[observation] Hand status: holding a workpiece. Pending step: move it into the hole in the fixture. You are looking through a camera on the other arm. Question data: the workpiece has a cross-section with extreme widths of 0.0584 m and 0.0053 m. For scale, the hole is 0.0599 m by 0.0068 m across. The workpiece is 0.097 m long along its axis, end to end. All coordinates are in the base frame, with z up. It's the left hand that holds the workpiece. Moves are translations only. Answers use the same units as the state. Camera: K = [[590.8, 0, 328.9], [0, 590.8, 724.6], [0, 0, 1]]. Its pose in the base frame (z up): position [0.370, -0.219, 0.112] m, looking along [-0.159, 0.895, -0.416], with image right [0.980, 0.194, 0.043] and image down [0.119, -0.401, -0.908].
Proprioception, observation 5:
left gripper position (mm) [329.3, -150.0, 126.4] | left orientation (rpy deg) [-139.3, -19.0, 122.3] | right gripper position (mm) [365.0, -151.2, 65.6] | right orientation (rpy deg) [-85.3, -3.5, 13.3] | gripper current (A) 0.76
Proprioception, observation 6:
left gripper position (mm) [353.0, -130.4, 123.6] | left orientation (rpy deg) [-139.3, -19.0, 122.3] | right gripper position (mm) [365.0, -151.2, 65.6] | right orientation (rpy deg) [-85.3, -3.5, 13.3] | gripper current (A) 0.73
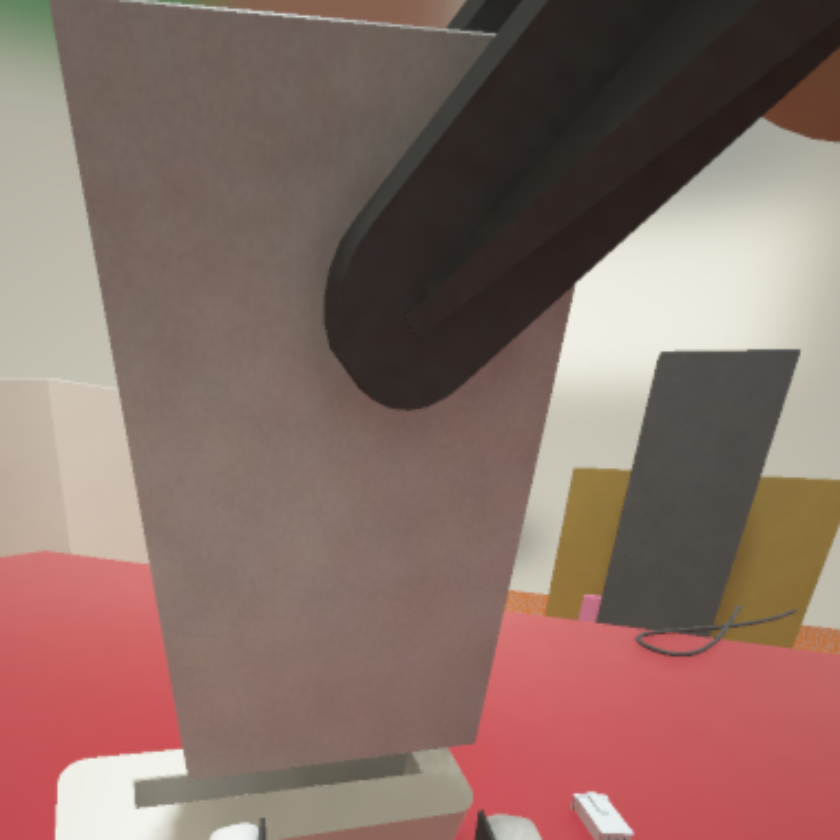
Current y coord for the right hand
-151.2 mm

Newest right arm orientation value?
[-85.3, -3.5, 13.3]
